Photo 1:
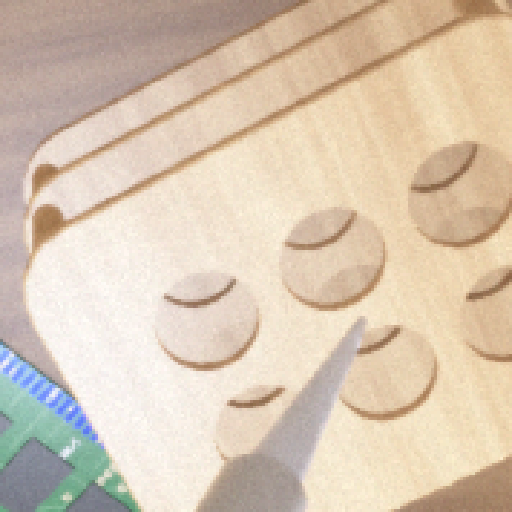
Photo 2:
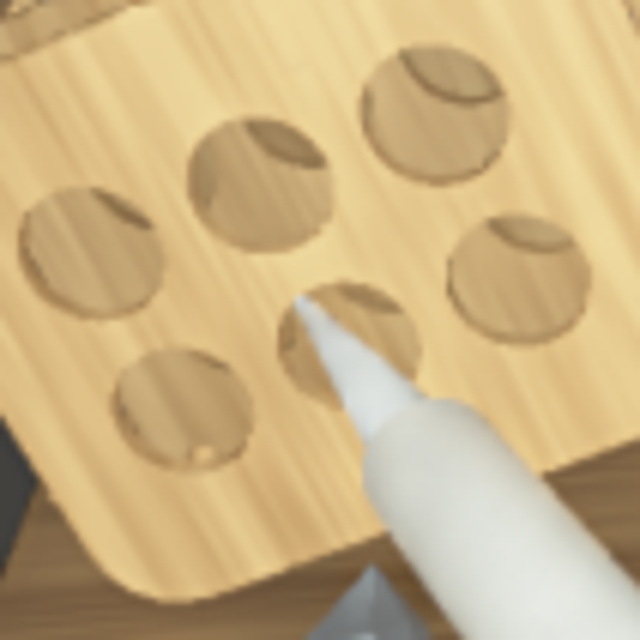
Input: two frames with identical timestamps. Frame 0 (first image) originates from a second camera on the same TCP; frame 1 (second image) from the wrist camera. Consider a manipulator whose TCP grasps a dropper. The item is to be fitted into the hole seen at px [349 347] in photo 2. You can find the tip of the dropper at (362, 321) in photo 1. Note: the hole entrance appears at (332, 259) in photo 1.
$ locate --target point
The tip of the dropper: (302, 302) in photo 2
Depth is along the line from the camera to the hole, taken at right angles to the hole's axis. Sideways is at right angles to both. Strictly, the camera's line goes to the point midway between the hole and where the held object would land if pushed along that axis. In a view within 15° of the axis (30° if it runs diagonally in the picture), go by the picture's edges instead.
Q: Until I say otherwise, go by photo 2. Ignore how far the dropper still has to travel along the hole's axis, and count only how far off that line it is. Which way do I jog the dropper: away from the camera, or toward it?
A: away
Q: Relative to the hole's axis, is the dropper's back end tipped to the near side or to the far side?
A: near side
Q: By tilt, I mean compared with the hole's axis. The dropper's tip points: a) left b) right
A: a
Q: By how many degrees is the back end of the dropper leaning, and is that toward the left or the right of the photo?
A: 20°, toward the right.
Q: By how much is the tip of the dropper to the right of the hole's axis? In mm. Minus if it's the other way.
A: -6
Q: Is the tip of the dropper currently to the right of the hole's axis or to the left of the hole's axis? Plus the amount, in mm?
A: 6 mm left
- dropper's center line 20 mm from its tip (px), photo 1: (321, 392)
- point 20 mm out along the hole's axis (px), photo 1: (354, 314)
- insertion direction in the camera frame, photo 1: [-0.05, -0.54, 0.84]
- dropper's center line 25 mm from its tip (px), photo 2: (367, 384)
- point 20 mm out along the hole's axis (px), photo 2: (313, 438)
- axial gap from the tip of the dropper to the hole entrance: 5 mm
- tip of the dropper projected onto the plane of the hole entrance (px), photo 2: (311, 282)
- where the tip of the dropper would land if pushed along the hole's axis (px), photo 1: (356, 307)
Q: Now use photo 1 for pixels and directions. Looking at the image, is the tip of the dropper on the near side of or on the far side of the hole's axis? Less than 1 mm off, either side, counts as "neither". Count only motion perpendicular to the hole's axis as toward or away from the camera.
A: far side
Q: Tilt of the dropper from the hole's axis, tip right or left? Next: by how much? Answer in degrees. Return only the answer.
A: 25° right
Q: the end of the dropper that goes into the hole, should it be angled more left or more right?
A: left
